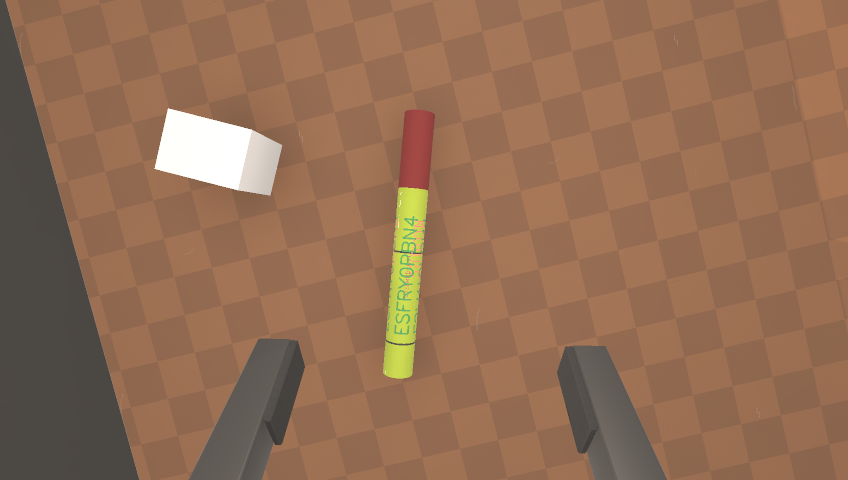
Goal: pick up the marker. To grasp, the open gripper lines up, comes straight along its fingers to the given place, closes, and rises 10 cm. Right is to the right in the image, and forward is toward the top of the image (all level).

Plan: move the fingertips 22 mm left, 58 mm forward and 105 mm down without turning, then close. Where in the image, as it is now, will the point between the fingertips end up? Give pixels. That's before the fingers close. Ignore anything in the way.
(390, 182)

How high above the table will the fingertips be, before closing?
13 mm

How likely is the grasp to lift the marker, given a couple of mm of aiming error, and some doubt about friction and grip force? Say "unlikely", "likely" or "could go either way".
could go either way
